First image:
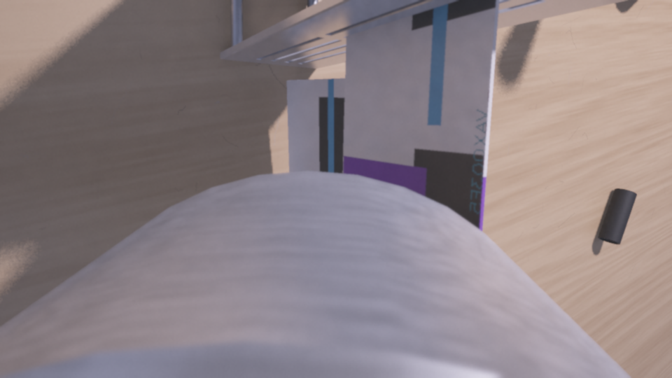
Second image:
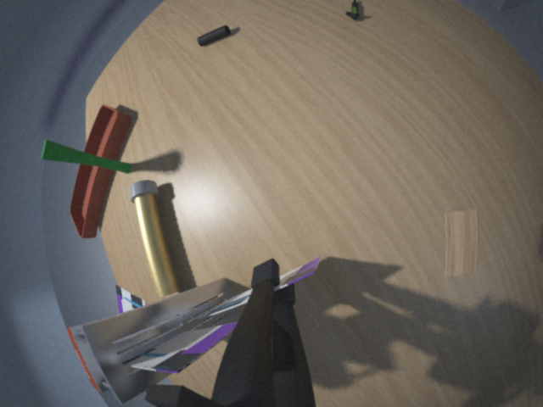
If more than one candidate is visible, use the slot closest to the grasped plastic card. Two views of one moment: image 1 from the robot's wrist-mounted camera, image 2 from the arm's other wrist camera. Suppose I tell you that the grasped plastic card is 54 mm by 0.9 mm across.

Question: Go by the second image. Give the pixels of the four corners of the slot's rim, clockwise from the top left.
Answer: (186, 320), (226, 298), (226, 300), (187, 322)
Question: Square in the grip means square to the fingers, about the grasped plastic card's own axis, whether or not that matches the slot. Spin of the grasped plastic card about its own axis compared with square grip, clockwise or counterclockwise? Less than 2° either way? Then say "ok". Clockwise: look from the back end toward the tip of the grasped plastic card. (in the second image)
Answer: Clockwise
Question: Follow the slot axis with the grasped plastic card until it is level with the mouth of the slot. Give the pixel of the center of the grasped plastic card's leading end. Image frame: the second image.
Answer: (209, 309)
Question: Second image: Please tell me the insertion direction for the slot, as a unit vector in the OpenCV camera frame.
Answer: [-0.85, 0.45, 0.28]
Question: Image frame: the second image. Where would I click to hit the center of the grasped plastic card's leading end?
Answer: (217, 307)
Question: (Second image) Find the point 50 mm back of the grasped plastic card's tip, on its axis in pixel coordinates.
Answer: (271, 285)
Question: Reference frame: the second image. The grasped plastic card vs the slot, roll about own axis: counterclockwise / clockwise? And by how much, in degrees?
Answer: 0°
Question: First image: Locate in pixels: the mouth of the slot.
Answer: (316, 54)
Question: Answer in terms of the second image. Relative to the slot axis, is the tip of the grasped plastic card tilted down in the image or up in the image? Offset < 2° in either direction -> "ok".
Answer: Down
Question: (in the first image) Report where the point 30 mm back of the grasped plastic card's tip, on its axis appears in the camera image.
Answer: (316, 157)
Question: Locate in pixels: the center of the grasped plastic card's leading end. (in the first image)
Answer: (316, 79)
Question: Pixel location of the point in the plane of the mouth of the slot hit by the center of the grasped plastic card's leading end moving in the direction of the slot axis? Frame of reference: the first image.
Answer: (316, 54)
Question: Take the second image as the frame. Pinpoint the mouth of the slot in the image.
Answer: (209, 309)
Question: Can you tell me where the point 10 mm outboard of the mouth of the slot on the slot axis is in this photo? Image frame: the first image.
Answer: (315, 81)
